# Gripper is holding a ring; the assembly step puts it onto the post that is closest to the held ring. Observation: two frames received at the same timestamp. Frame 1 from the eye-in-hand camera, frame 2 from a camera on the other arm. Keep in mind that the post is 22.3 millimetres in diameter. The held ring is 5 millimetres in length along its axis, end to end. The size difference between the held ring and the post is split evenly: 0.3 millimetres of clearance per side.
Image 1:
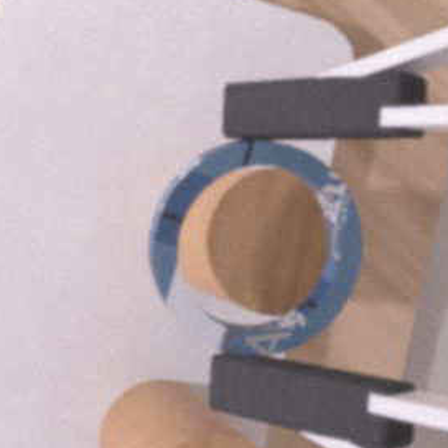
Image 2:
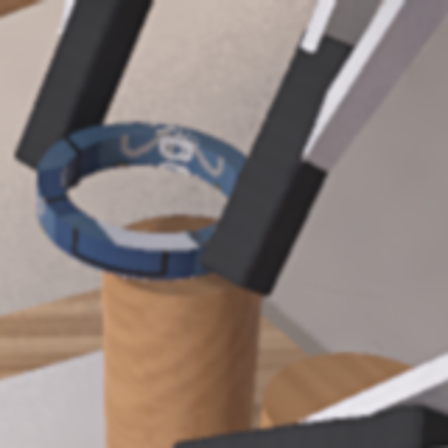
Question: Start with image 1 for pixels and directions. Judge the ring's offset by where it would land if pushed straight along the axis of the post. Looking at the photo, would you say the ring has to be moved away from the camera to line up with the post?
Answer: Yes
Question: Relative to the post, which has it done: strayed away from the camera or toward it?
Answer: toward
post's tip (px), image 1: (278, 241)
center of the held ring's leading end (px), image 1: (251, 244)
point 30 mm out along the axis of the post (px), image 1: (355, 253)
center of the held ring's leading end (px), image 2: (149, 214)
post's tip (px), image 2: (184, 253)
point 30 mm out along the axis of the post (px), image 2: (191, 23)
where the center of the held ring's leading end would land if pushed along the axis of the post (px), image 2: (149, 270)
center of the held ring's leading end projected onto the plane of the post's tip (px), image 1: (236, 241)
